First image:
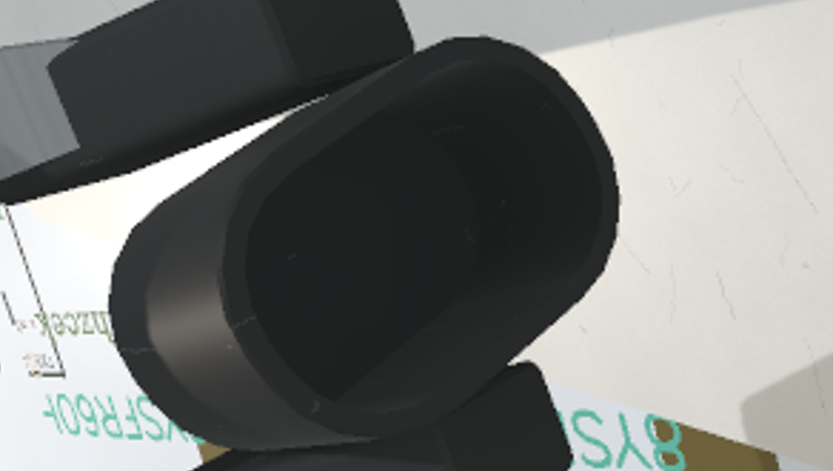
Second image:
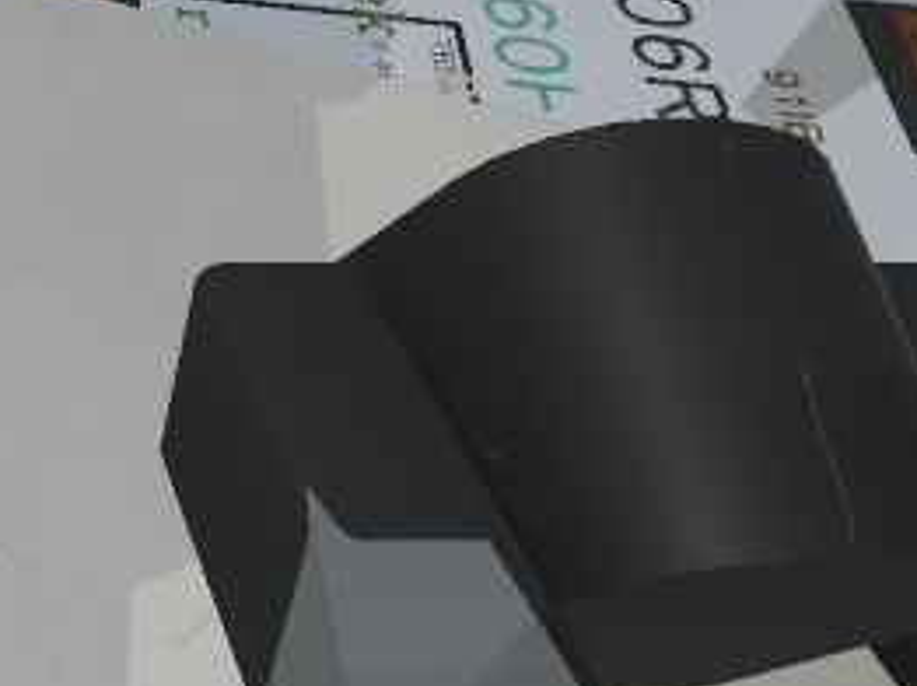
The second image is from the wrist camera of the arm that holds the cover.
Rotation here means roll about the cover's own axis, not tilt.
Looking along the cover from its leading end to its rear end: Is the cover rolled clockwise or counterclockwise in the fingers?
counterclockwise
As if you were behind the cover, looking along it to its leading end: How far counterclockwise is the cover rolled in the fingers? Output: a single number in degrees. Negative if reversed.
-15
